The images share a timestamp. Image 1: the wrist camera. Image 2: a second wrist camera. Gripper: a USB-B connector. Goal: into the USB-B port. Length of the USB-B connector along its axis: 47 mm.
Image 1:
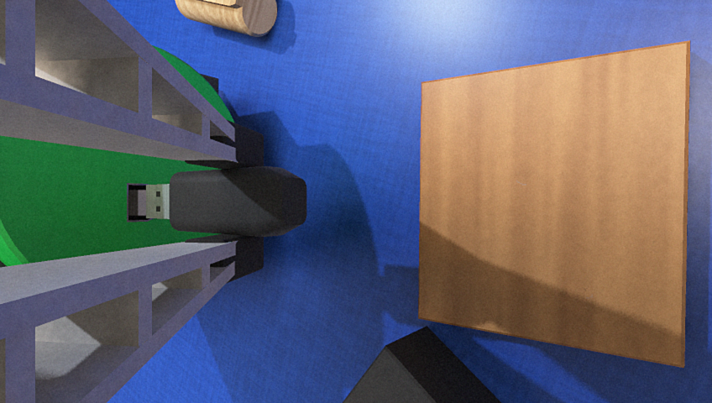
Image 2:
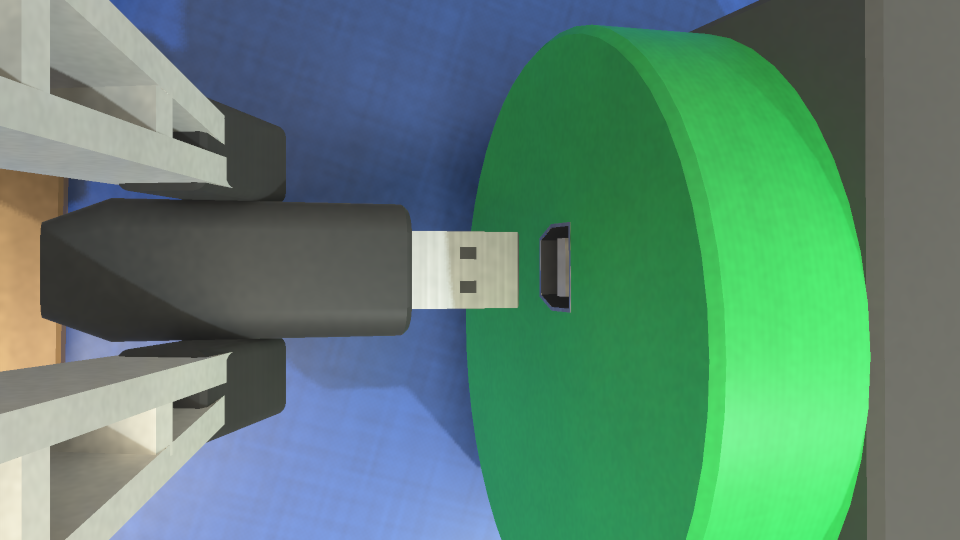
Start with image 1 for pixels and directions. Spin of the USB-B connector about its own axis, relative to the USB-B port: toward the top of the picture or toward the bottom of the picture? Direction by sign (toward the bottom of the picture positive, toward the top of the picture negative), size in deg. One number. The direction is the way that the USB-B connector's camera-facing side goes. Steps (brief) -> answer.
Across its tip, its midline runs from [159, 217] to [159, 185]
Matched to the USB-B port, that would run from [159, 217] to [159, 185]
So it's rolled about 0°
So: 0

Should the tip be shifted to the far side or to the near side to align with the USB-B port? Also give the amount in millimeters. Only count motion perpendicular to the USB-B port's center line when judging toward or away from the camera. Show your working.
Image 1: tip at [159, 201], USB-B port at [144, 202]
Image 2: tip at [507, 270], USB-B port at [554, 267]
Let g be the gap along the axis, d the offset away from image 1's camera, and s the offset downward in image 1
s ≈ -0.3 mm
In image 1 it looks 3.5 mm out along the axis: 0.49 g + 0.87 d = 3.5
In image 2 it looks 5.1 mm out along the axis: 0.92 g + 0.38 d = 5.1
Solving: g = 5.1 mm, d = 1.2 mm
So: near side, 1.2 mm

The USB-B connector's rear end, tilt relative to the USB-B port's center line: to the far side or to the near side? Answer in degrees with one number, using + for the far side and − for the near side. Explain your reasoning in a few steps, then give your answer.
If it were straight, the USB-B connector would be seen about 31° from end-on
It's seen about 30° from end-on
Its rear end leans 31 - 30 = 1° to the near side, so its tip points to the far side
So: -1
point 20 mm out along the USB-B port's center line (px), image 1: [191, 202]
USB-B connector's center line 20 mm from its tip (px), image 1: [208, 201]
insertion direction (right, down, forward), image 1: [-0.81, 0.00, 0.59]
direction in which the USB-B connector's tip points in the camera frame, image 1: [-0.80, 0.00, 0.60]
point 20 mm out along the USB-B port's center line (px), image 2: [375, 268]
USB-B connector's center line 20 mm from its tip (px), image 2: [325, 270]
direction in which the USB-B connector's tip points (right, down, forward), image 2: [0.95, 0.00, 0.32]
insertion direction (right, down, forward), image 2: [0.95, 0.00, 0.31]
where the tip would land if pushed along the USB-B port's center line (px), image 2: [550, 269]
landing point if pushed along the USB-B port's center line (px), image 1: [148, 201]
